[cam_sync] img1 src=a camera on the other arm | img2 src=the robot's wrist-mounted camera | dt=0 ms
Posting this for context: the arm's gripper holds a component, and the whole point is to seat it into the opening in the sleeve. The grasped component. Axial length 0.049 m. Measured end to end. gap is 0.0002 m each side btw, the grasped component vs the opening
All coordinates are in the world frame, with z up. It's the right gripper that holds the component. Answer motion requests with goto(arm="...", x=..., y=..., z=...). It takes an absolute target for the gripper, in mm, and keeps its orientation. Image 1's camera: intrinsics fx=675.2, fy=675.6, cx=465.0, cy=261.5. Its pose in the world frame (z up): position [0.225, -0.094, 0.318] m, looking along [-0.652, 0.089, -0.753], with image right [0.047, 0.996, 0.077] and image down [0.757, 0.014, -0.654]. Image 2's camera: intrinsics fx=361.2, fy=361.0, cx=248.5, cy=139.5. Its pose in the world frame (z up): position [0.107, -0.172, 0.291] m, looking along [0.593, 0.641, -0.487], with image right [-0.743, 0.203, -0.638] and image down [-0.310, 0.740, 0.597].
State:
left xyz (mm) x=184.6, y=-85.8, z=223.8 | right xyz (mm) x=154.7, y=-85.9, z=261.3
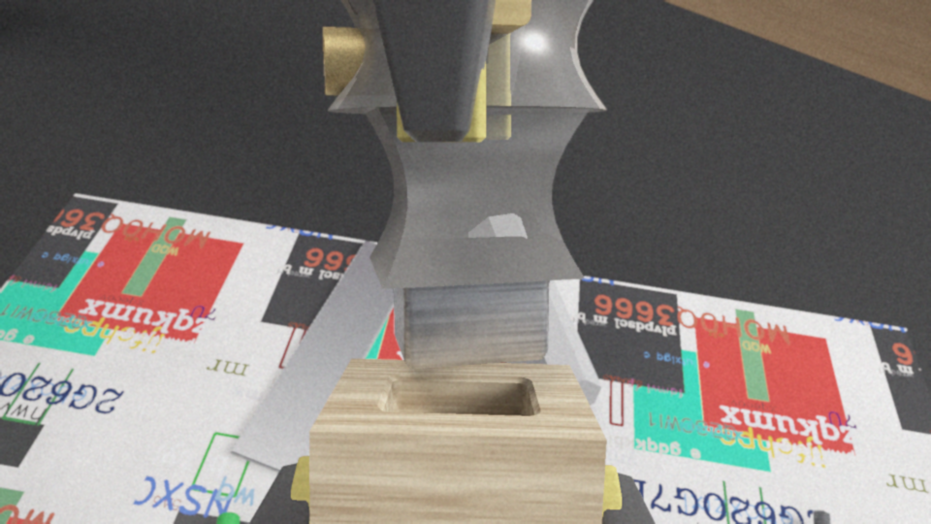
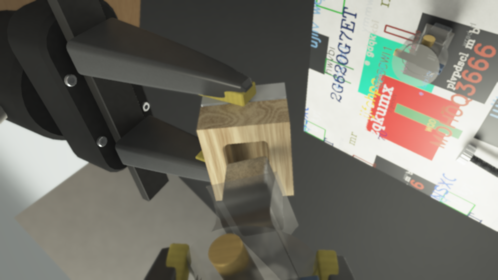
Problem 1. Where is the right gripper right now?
x=154.7, y=-85.9, z=261.3
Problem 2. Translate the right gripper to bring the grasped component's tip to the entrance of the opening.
goto(arm="right", x=159.9, y=-87.1, z=258.1)
